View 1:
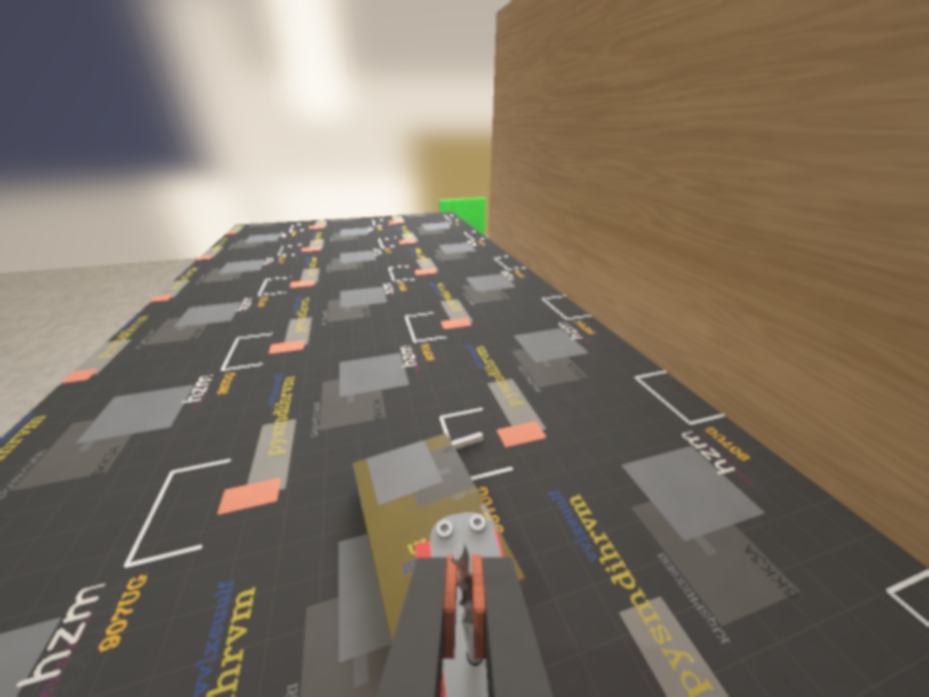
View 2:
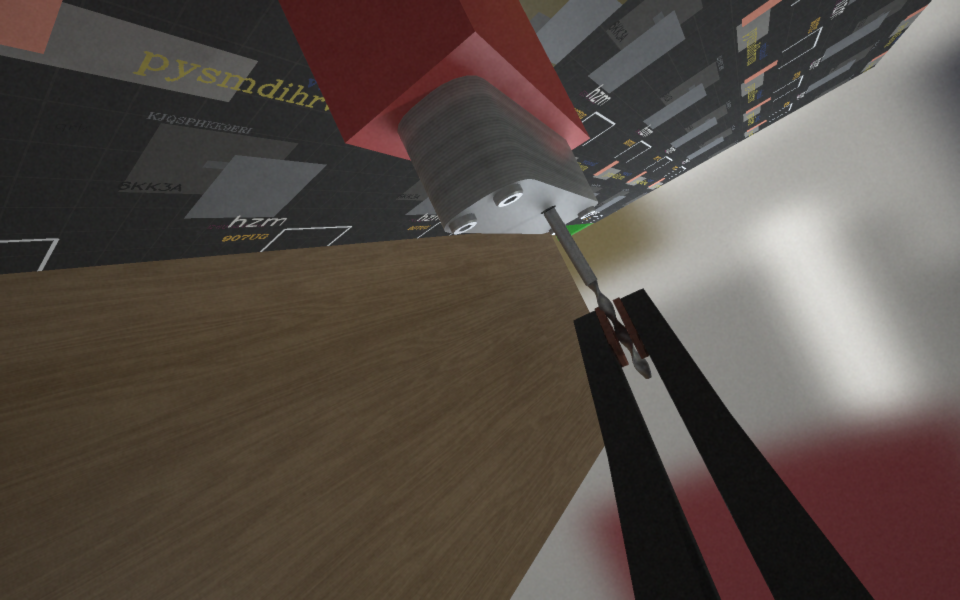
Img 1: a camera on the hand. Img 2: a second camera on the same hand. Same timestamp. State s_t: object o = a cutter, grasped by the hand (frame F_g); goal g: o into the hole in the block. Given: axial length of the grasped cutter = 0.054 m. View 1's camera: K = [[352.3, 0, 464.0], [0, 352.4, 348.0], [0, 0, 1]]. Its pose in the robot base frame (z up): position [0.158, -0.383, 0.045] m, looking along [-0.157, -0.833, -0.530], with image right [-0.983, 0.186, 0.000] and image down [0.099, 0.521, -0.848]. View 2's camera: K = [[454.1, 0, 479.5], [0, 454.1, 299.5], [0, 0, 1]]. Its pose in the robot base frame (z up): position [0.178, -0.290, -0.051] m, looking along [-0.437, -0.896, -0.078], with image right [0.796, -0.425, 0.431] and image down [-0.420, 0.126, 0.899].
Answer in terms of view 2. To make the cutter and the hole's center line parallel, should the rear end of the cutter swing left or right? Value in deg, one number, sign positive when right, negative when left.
-4
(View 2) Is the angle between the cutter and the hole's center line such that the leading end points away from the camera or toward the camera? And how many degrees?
1 degree away
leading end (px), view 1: (475, 654)
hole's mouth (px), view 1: (475, 655)
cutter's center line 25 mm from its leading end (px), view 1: (468, 615)
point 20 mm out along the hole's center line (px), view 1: (476, 622)
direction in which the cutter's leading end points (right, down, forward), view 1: [0.07, 0.84, 0.54]
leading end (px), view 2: (548, 210)
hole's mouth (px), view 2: (548, 209)
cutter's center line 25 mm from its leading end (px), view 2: (593, 285)
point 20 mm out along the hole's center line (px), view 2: (579, 272)
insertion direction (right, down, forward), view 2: [-0.43, -0.90, 0.08]
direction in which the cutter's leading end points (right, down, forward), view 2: [-0.49, -0.87, 0.11]
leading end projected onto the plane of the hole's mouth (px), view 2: (548, 209)
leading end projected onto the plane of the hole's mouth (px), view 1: (475, 655)
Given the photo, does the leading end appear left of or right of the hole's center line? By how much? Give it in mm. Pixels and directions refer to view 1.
0.0 mm
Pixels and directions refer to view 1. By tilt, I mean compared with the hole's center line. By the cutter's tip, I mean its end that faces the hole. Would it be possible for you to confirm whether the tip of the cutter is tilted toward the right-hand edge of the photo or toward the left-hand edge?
It is tilted toward the right-hand edge.
